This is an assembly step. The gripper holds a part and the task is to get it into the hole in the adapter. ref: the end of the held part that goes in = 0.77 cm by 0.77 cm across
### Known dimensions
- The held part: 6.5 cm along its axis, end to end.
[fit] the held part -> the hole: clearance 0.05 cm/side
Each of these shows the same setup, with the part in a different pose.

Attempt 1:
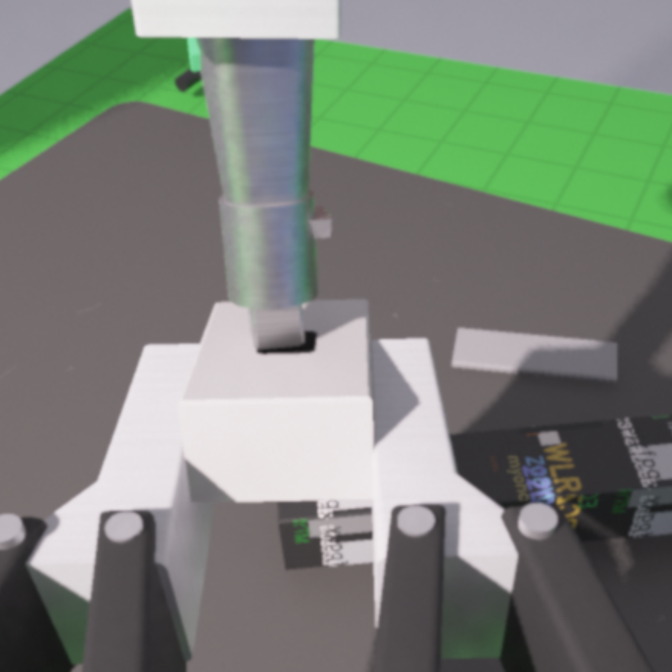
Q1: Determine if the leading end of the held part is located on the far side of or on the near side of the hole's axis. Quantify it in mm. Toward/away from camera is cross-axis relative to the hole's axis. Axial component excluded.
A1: Far side, 1.4 mm
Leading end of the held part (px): (276, 338)

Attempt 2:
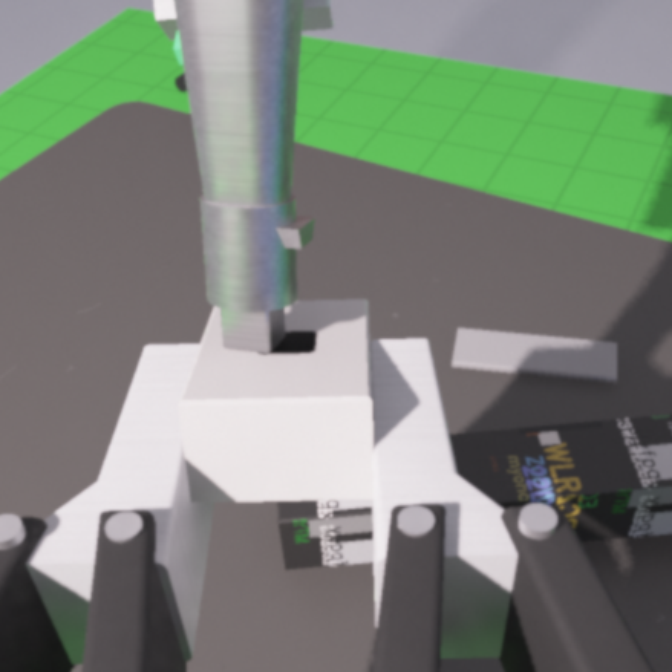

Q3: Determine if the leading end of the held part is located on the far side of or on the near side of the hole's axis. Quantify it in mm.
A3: Near side, 0.1 mm
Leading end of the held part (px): (254, 342)

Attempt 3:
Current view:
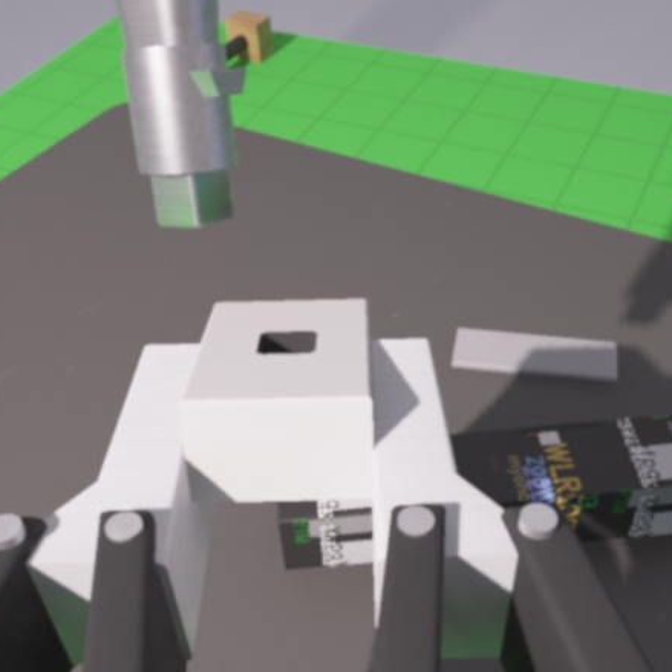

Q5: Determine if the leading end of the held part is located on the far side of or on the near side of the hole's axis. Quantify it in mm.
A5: Near side, 4.3 mm
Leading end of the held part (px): (195, 222)

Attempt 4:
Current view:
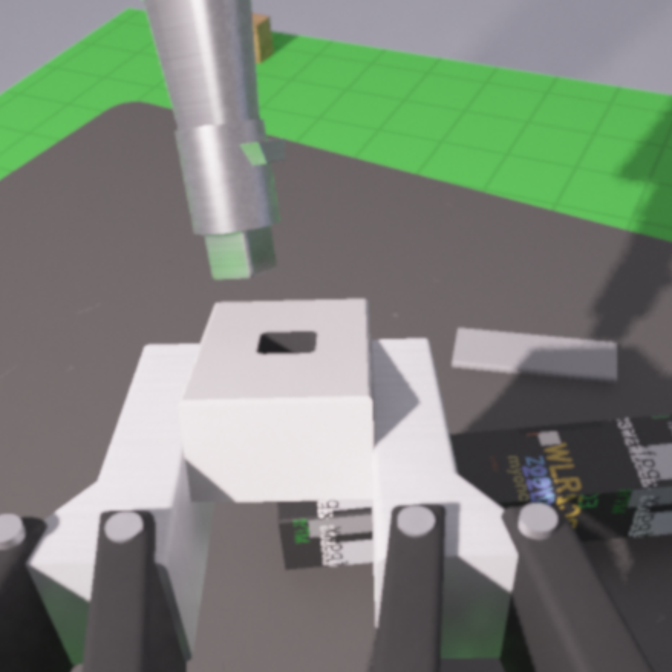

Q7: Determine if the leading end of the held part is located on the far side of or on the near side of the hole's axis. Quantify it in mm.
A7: Far side, 7.2 mm
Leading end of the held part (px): (245, 273)

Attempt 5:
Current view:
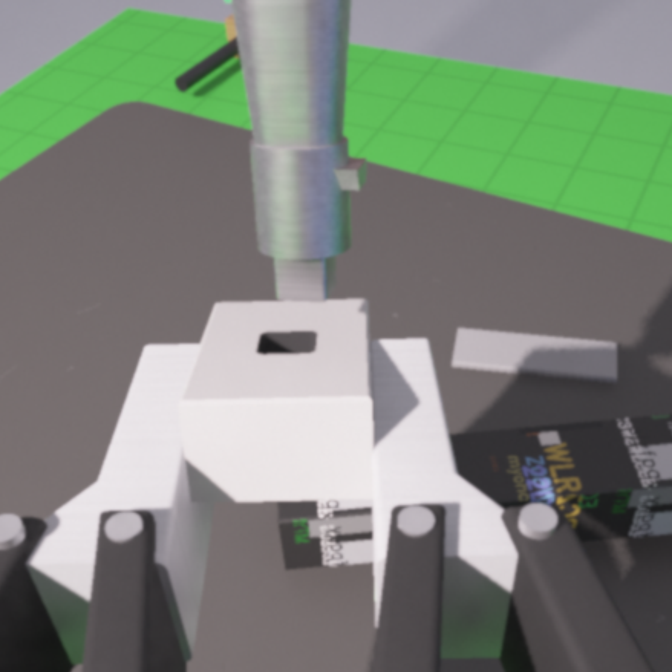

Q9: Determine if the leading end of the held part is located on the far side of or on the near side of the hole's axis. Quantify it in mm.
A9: Near side, 0.5 mm
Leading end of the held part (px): (307, 292)

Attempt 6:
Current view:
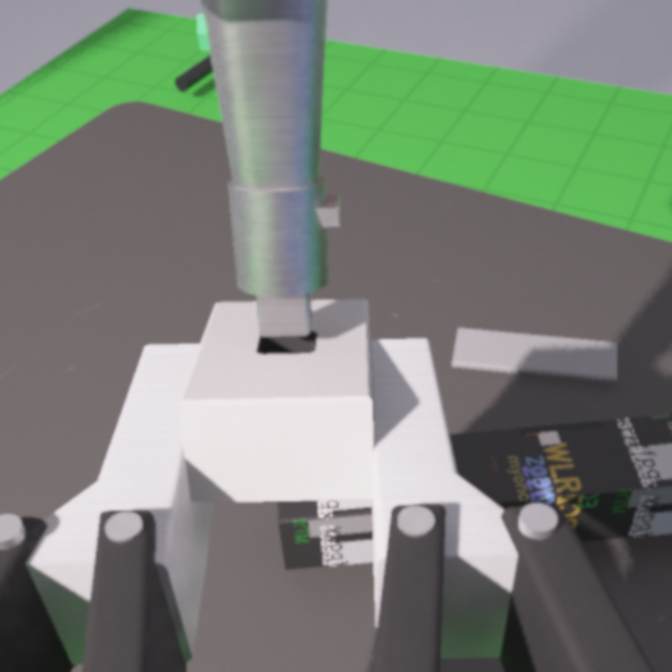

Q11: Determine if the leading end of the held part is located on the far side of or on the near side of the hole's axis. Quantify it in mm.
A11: 0.0 mm
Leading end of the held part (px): (286, 326)

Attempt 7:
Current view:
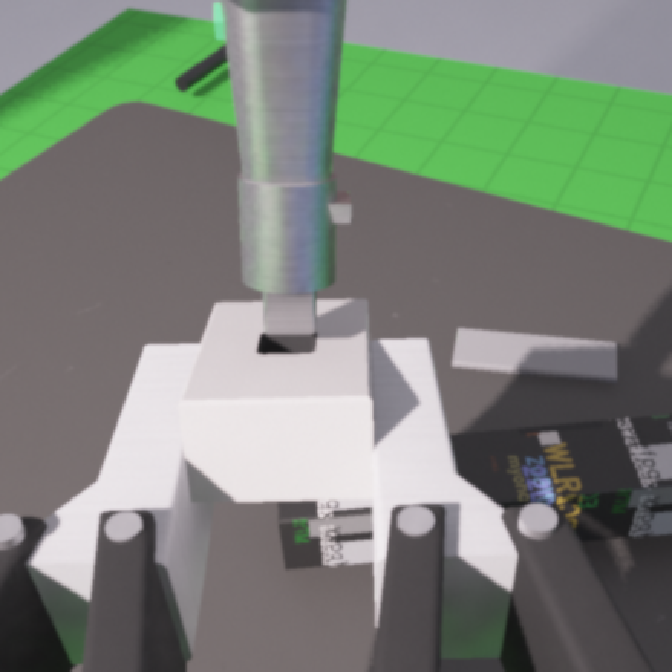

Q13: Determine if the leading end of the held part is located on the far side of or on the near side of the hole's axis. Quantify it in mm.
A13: Near side, 2.2 mm
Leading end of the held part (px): (290, 324)

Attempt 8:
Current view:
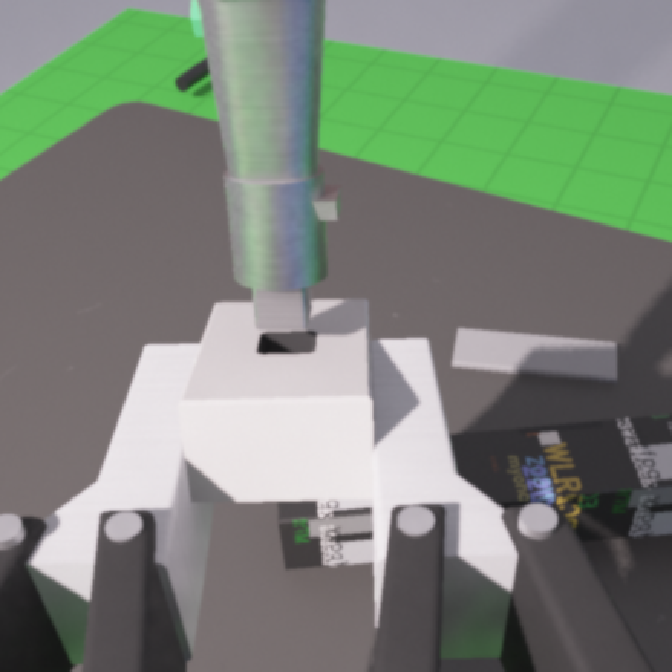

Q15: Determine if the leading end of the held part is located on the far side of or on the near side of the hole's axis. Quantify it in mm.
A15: Near side, 1.9 mm
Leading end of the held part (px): (284, 319)
